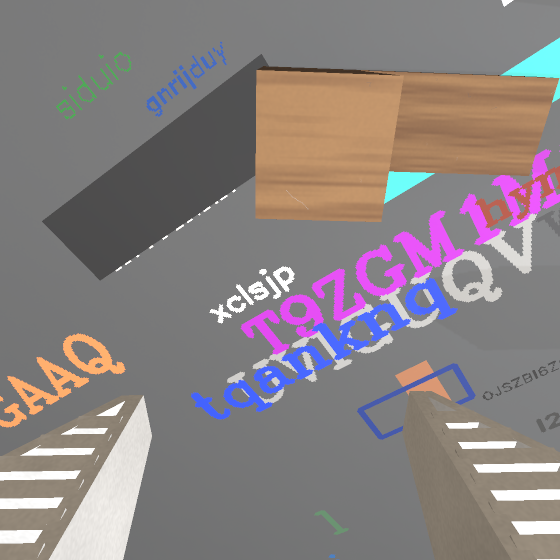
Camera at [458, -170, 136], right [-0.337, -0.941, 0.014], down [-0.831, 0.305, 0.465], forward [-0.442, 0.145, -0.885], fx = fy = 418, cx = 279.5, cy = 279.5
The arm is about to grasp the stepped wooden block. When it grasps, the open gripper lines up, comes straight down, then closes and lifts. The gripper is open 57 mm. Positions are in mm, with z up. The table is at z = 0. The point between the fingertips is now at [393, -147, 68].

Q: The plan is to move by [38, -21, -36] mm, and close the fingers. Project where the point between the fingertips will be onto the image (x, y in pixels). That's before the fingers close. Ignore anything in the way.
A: [303, 179]

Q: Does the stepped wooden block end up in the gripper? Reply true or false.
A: true
